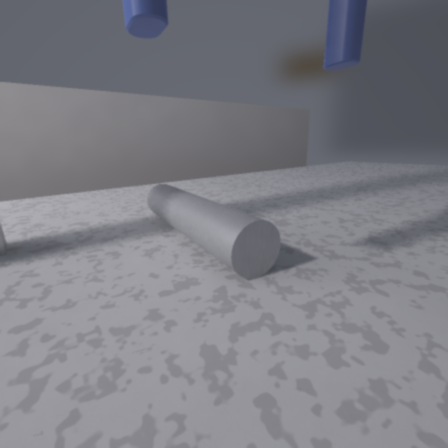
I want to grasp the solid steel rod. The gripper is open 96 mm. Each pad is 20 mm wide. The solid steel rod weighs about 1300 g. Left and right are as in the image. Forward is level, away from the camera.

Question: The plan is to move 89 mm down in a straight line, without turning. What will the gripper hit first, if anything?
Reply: Nothing
